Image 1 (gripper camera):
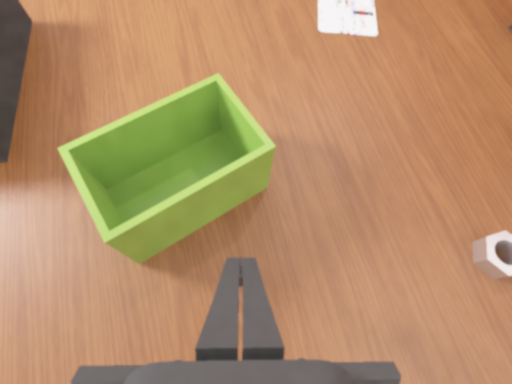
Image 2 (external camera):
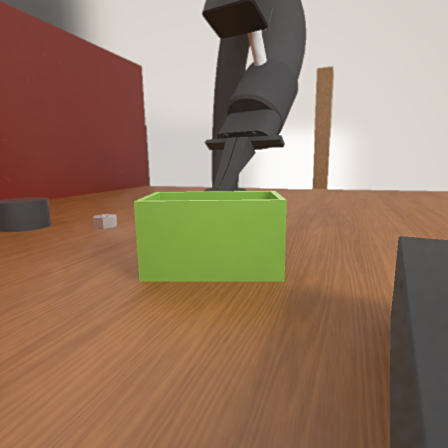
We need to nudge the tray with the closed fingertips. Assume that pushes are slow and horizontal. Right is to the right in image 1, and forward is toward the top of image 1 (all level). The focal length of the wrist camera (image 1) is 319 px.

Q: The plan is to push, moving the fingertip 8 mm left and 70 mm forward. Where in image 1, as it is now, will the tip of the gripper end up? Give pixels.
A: (229, 139)

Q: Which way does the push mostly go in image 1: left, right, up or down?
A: up

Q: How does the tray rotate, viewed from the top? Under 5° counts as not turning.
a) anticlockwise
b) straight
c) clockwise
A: a
